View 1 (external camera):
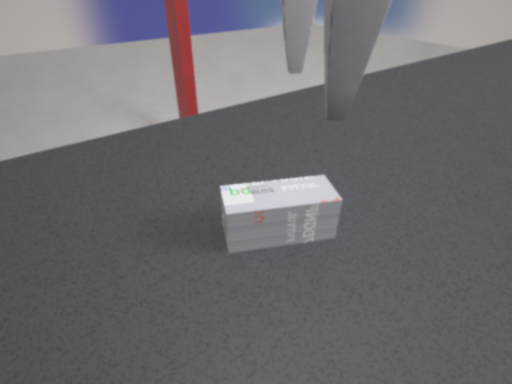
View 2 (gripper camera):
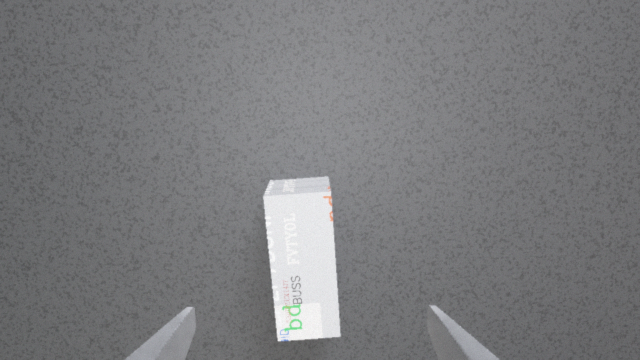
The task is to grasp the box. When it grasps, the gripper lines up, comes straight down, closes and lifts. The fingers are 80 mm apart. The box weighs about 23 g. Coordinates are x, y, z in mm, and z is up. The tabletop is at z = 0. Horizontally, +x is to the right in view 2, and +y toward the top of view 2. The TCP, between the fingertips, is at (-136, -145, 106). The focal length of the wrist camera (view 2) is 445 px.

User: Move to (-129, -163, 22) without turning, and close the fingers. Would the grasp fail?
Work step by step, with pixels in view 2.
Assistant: Open fingertips: (249, 266) and (398, 265)
Their height above the table: 22 mm
Way in: clear.
The fingers overlap it by 12 mm from their tips.
Width at the pads: 33 mm
Once gripped, the pads press on it head-on.
Weight: about 23 g
Center of mass: (304, 256), 4 mm horizontally from the middle of where it's gripped
The pads can hold that.
Answer: No
